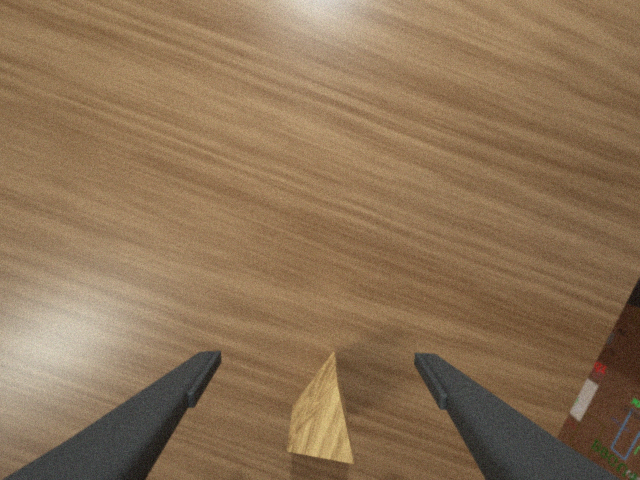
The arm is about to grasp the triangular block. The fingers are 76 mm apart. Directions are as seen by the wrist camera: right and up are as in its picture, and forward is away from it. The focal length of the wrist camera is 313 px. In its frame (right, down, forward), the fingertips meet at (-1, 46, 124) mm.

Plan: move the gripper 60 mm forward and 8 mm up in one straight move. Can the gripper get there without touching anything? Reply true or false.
true

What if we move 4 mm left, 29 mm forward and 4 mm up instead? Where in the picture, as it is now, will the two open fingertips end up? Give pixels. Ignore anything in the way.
(232, 326) and (388, 327)

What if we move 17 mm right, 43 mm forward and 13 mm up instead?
(278, 302) and (421, 303)

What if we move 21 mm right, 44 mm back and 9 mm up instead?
(250, 385) and (548, 388)

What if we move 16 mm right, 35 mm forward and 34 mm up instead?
(275, 264) and (424, 265)
